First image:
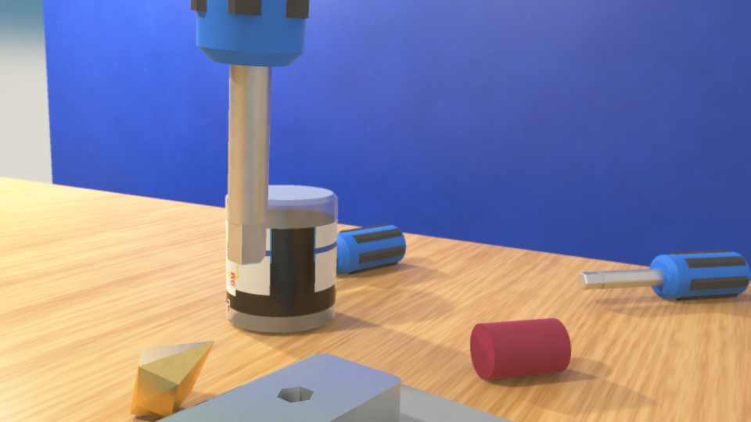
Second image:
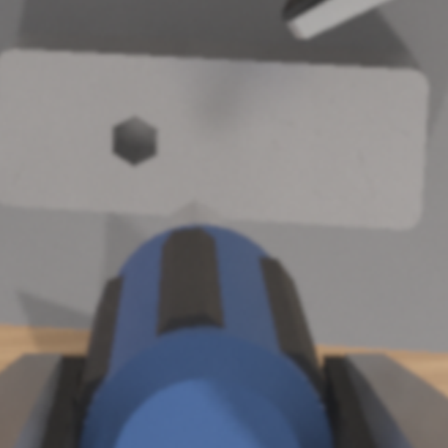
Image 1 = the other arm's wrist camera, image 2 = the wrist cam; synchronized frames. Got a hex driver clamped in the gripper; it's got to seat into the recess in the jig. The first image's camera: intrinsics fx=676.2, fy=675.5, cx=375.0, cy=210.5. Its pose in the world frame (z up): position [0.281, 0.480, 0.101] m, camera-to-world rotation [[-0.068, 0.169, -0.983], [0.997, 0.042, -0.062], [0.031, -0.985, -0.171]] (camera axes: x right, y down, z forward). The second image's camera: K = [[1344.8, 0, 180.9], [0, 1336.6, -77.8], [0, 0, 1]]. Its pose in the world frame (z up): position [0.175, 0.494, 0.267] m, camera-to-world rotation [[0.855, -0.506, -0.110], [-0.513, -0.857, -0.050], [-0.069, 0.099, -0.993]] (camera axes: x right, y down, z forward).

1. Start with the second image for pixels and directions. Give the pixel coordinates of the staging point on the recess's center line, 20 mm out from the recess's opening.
(122, 171)
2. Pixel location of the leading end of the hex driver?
(195, 226)
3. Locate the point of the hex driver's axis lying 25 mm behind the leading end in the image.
(197, 267)
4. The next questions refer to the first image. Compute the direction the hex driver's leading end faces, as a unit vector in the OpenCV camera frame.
[-0.07, 0.96, 0.28]
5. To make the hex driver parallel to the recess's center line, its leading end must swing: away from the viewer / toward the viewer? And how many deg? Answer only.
6.8° toward
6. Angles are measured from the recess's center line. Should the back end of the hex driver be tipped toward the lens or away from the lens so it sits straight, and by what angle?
Away from the lens, 6.8°
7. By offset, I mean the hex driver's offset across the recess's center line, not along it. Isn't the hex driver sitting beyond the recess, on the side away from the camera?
No
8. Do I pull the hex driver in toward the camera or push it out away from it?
Push it out away from the camera, 7.4 mm.
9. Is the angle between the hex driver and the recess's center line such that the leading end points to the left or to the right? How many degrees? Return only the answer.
1.5° left
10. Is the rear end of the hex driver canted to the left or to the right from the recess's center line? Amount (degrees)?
1.5° right
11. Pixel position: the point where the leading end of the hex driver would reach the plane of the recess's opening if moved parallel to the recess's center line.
(247, 409)
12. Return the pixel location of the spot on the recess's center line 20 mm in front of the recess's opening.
(296, 319)
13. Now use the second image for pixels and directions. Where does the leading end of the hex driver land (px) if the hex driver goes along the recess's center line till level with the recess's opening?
(207, 161)
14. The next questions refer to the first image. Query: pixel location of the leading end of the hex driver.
(246, 259)
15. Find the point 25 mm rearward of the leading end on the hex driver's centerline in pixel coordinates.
(249, 154)
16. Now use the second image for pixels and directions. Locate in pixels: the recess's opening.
(134, 141)
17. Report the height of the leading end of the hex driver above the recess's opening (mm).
37.5
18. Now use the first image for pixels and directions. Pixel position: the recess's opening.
(295, 394)
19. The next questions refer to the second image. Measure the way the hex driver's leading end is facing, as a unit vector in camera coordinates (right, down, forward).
[0.00, 0.00, 1.00]
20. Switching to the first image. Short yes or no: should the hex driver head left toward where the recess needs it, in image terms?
No
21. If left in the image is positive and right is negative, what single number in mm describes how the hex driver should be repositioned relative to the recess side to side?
-11.9 mm
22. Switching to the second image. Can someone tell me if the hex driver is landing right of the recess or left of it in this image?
It's landing right of it.
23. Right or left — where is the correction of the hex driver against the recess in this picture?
Left
